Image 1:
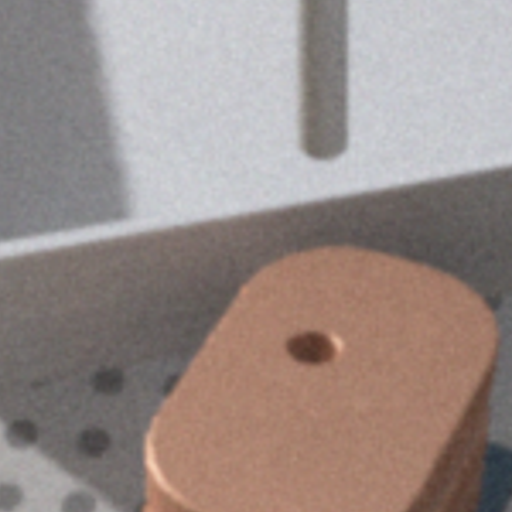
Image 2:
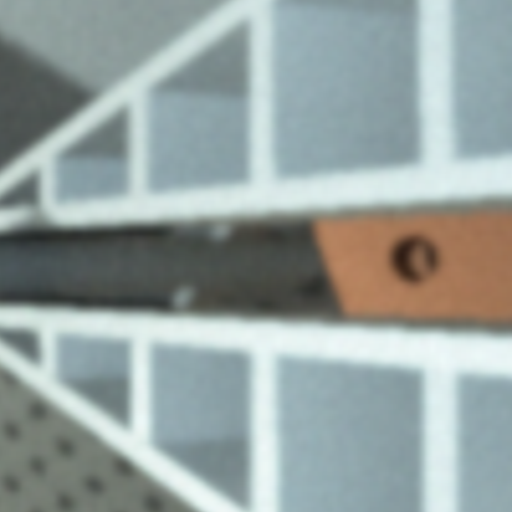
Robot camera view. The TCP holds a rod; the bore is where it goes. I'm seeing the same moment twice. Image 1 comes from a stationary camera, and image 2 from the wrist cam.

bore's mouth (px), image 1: [312, 346]
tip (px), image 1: [323, 149]
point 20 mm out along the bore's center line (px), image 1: [321, 236]
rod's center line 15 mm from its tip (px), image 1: [322, 54]
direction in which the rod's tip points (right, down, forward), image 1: [-0.06, 0.77, 0.64]
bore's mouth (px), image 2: [414, 258]
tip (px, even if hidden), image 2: [302, 261]
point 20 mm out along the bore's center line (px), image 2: [355, 259]
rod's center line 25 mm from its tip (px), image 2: [192, 264]
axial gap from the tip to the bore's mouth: 34.8 mm
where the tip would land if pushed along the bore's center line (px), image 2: [410, 260]
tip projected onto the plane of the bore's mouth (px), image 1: [308, 345]
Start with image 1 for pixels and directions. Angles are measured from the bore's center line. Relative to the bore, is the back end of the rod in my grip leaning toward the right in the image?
No
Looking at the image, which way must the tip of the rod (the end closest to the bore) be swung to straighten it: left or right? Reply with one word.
left
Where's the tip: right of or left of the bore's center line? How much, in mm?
0.7 mm left
